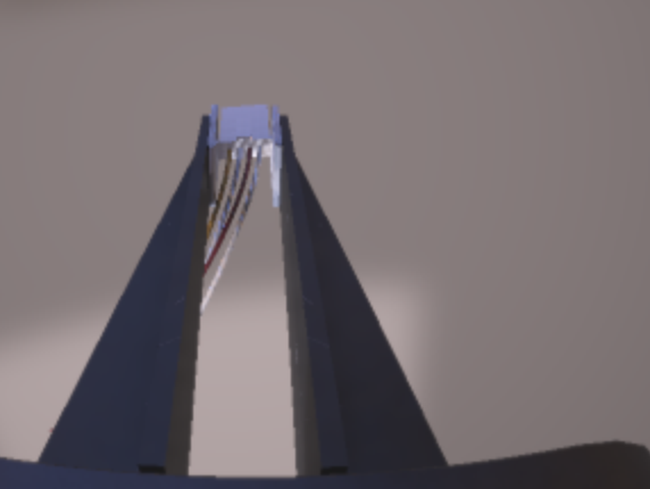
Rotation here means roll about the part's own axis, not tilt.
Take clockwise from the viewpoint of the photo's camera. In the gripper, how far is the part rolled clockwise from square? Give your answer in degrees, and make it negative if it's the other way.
-5.9
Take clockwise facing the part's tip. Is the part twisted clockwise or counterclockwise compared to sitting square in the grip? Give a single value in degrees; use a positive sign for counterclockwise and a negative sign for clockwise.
-5.9
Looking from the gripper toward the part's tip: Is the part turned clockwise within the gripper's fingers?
No
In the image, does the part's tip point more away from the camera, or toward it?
Away
